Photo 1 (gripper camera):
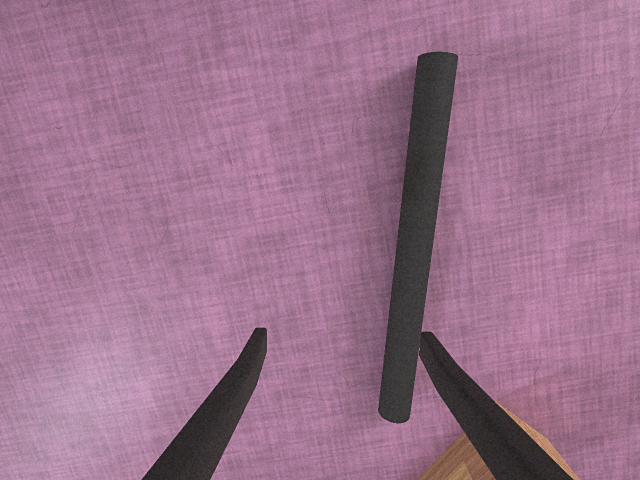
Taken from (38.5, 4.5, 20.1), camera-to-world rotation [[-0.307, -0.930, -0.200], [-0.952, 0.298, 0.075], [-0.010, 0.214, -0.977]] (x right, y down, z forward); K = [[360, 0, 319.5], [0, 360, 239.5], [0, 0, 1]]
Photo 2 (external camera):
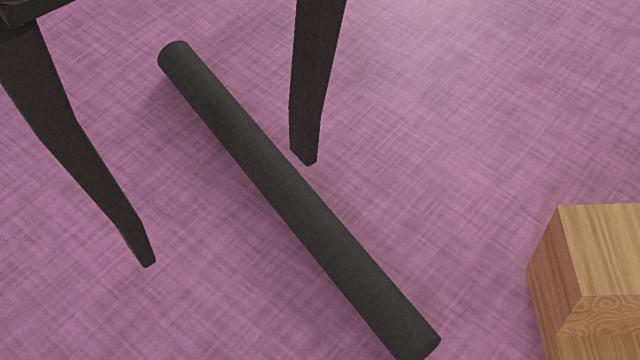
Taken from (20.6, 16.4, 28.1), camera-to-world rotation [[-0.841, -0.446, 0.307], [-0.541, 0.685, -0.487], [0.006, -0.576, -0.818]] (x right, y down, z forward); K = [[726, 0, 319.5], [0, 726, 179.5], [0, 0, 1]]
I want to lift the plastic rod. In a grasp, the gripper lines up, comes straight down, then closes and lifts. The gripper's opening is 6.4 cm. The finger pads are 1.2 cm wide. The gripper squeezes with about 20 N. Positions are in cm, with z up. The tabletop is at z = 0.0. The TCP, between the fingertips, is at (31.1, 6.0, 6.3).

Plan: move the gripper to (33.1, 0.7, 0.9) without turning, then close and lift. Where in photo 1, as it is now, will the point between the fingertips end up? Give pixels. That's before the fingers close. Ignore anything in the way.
(420, 236)

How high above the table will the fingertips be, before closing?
0.9 cm

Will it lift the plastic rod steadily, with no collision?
Yes

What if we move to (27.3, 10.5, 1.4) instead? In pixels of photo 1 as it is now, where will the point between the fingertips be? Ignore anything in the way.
(284, 381)

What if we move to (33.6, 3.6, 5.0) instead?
(377, 262)

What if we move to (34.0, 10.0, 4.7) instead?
(238, 293)
